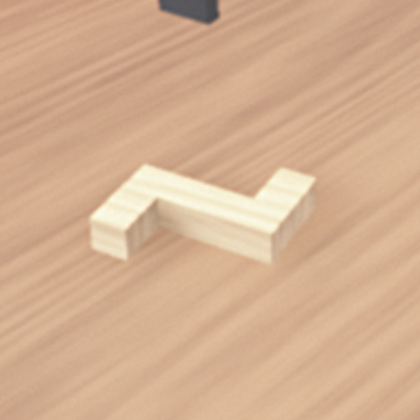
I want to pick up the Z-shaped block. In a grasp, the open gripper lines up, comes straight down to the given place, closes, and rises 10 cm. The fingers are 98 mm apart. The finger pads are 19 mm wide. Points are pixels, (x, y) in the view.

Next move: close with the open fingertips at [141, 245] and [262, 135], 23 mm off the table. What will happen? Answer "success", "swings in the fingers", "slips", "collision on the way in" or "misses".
misses
